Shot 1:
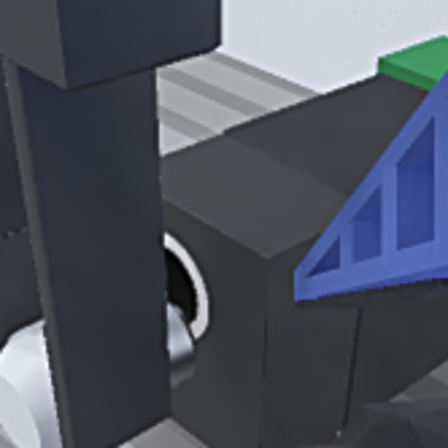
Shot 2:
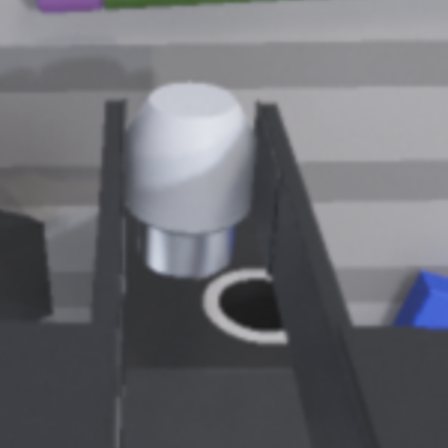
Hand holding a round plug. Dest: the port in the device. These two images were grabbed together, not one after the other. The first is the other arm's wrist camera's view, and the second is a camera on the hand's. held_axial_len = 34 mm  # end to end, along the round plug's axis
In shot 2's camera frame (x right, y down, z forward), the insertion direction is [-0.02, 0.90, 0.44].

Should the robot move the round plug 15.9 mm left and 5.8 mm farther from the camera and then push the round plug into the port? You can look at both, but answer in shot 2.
No. That move goes the wrong way. Move the round plug 15.9 mm right and 5.8 mm farther from the camera. Then push it straight in.
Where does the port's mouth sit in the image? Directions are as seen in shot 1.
(169, 285)
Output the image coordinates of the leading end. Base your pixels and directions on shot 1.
(173, 332)
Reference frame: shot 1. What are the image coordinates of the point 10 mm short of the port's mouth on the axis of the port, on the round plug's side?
(130, 304)
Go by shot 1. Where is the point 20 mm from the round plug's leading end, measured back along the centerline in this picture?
(84, 378)
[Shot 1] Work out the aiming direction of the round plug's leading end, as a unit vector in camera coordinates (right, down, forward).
[0.70, -0.45, 0.56]
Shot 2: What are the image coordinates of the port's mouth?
(262, 304)
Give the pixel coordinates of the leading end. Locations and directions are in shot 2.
(184, 260)
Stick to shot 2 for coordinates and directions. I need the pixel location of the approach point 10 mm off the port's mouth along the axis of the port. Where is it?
(266, 263)
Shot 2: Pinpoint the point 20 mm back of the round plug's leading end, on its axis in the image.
(189, 169)
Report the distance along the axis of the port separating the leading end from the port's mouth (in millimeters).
12.7
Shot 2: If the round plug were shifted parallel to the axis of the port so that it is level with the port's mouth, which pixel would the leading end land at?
(181, 314)
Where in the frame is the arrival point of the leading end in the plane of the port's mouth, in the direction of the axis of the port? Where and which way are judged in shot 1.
(224, 306)
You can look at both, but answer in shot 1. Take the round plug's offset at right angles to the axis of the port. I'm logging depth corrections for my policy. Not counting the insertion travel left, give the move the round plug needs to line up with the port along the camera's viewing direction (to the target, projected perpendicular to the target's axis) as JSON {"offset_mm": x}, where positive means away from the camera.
{"offset_mm": 14.8}
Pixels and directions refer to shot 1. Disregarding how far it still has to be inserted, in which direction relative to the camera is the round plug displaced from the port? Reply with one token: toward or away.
toward
